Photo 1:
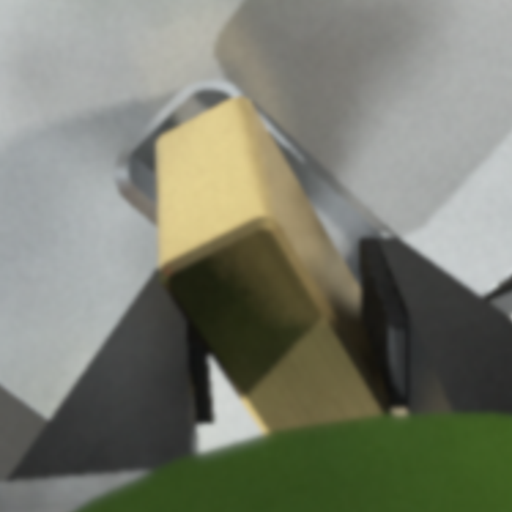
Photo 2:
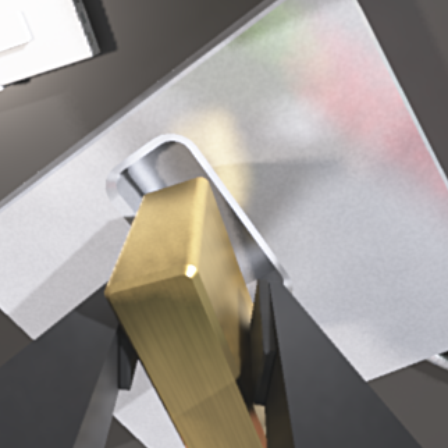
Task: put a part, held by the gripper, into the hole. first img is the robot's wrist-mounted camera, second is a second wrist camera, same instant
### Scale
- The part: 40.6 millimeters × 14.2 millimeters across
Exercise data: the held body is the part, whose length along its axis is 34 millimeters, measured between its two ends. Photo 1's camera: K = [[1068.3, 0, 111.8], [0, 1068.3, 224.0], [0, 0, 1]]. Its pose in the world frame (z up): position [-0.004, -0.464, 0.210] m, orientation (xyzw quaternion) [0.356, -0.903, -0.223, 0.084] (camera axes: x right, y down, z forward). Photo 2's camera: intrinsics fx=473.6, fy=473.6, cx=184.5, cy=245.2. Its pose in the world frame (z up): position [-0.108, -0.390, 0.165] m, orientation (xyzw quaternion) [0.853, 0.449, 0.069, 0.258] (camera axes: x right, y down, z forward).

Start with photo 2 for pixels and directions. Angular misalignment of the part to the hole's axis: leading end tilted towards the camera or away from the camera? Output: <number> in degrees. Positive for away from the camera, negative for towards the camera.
1
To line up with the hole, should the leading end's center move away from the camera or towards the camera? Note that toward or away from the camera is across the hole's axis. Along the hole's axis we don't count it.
Towards
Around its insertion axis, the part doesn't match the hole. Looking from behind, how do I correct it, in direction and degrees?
Counter-clockwise by 16°
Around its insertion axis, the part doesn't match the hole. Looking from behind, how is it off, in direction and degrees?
Clockwise by 16°
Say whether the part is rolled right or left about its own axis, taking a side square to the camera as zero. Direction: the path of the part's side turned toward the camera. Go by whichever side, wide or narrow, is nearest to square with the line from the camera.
Left
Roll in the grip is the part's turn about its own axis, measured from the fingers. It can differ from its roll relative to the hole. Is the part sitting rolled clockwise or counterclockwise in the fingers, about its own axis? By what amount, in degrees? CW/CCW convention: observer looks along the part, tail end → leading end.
Counterclockwise, 24 deg
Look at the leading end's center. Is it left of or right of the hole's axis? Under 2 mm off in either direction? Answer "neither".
neither
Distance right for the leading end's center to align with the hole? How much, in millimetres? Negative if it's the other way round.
-1.6
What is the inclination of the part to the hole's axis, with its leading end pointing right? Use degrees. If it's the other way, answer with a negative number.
-1
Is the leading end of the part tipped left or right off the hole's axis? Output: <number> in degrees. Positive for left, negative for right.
1
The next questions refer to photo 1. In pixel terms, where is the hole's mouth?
(274, 228)
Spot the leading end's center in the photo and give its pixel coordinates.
(267, 230)
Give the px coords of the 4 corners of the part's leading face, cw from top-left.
(159, 141), (241, 97), (367, 312), (290, 347)
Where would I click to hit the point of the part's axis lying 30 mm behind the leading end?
(293, 357)
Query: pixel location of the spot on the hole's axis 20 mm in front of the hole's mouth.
(293, 300)
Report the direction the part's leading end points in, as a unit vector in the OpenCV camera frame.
[0.03, -0.48, 0.88]
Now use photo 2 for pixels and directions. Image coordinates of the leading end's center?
(205, 266)
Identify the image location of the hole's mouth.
(202, 240)
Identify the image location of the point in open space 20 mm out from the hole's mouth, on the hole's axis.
(193, 292)
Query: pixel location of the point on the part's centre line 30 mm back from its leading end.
(196, 363)
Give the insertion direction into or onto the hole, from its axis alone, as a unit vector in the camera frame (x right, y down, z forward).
[0.11, -0.50, 0.86]
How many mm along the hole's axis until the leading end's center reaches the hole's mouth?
5.9 mm
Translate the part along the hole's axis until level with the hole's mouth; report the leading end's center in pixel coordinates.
(207, 252)
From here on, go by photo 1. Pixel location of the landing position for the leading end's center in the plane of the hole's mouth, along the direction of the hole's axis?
(262, 211)
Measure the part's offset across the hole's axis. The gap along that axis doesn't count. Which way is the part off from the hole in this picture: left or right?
left
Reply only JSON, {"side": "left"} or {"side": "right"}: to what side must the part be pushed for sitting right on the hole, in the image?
{"side": "right"}
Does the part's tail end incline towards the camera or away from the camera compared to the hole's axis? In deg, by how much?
Away, 1 deg
